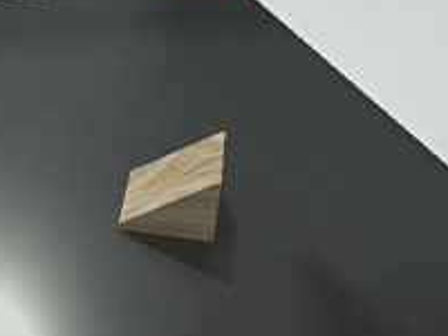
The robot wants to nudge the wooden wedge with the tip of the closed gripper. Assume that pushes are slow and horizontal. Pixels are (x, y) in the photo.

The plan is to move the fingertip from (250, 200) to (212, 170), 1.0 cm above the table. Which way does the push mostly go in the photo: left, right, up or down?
left

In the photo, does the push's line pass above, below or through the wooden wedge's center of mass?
Above it

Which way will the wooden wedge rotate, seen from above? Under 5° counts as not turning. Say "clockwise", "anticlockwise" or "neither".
anticlockwise
